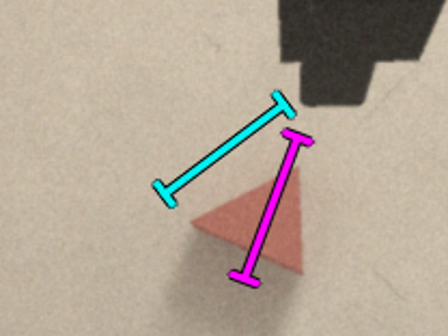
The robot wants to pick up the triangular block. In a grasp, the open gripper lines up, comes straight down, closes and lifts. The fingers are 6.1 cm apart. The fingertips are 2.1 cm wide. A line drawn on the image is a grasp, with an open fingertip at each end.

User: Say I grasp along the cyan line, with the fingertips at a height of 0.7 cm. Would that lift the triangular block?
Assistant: No
